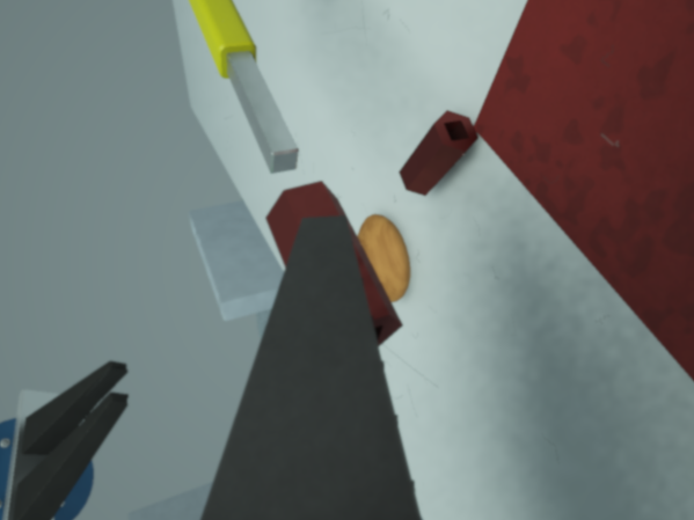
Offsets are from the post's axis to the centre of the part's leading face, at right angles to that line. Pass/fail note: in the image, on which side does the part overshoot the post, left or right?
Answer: Left

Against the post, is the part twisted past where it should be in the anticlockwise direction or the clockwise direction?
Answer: anticlockwise

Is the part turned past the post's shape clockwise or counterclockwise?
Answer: counterclockwise

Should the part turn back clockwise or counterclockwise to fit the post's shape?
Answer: clockwise

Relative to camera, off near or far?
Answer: Near
